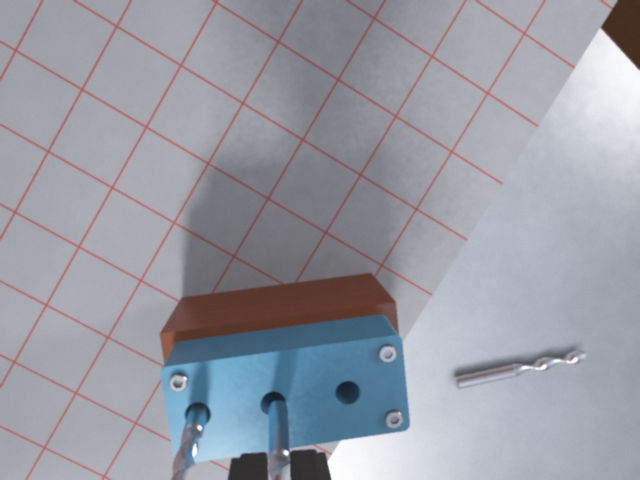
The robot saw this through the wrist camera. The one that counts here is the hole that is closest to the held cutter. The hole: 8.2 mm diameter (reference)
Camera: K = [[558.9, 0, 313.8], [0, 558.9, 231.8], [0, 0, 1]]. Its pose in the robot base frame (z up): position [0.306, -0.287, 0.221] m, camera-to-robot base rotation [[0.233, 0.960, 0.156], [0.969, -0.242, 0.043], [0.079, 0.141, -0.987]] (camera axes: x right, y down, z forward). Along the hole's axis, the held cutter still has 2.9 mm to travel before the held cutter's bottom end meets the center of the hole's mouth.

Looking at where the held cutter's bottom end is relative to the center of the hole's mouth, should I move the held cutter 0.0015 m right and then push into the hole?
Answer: Not yet. That move goes the wrong way. Swing the held cutter's back end 3.0 degrees toward the camera, pivoting on its leading end. Shift the held cutter 0.0015 m left. Then push it straight in.
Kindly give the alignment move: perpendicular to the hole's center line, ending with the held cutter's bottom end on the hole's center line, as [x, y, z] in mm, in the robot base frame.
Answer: [-0.6, -1.4, 0.0]
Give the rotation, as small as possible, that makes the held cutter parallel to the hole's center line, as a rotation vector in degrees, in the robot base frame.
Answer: [-1, -3, 0]
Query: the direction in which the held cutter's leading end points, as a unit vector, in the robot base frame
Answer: [-0.05, 0.02, -1.00]
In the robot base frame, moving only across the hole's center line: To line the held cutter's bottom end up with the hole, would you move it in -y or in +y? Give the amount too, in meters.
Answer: -y, 0.0014 m
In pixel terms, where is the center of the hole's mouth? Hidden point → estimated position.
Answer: (273, 403)
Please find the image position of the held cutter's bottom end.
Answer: (278, 408)
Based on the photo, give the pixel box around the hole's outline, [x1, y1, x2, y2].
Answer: [260, 392, 285, 415]
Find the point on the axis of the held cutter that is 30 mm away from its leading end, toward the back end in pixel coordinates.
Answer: (279, 463)
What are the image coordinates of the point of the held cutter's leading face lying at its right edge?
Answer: (285, 407)
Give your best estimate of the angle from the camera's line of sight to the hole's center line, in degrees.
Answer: 25.1 degrees
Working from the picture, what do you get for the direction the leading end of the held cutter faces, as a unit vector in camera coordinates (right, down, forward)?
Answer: [-0.08, -0.19, 0.98]
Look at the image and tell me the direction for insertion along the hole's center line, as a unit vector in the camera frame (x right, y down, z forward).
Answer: [-0.08, -0.14, 0.99]
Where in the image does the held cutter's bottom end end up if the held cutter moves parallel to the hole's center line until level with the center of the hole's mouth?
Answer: (278, 404)
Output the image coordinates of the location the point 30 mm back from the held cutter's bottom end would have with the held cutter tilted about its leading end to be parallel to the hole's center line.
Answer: (279, 458)
